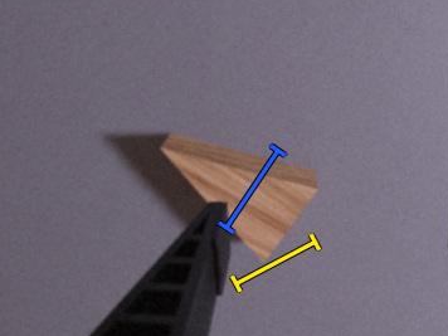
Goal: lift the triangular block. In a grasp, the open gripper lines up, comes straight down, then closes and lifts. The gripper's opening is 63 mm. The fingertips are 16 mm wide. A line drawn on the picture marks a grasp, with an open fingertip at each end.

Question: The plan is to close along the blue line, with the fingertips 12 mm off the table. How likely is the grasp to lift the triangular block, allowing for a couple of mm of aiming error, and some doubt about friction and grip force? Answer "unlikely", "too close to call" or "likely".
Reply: likely
